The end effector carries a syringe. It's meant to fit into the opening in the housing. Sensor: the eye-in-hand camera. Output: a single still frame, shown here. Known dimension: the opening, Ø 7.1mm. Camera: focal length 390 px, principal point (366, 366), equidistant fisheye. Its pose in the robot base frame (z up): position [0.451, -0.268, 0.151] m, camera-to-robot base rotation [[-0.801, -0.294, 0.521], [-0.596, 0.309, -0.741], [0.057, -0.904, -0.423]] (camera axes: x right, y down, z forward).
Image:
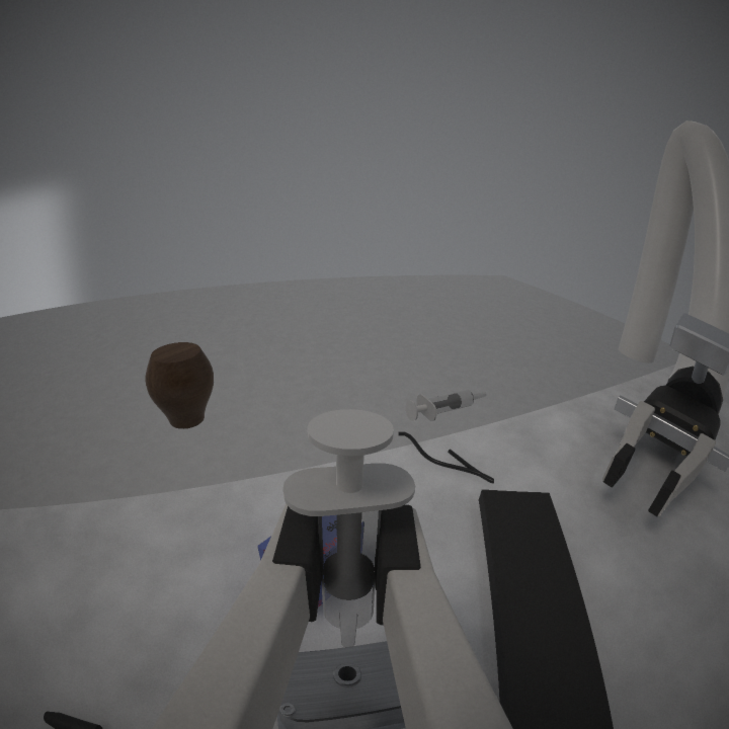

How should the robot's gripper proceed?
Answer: It's lined up and straight, so push it straight in.

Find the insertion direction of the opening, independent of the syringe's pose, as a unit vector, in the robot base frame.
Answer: [-0.09, 0.08, -0.99]

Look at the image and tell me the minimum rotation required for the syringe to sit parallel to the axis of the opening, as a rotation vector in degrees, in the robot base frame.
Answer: [0, 0, 0]

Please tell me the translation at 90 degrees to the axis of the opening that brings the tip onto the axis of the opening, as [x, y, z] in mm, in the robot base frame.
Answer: [0.4, -0.1, 0.0]
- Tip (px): (348, 642)
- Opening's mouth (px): (347, 673)
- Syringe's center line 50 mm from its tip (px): (348, 543)
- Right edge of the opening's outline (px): (356, 673)

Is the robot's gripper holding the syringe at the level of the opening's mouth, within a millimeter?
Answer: No
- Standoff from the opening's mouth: 26.1 mm
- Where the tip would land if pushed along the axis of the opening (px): (348, 674)
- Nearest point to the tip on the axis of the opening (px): (347, 641)
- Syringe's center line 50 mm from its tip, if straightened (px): (348, 543)
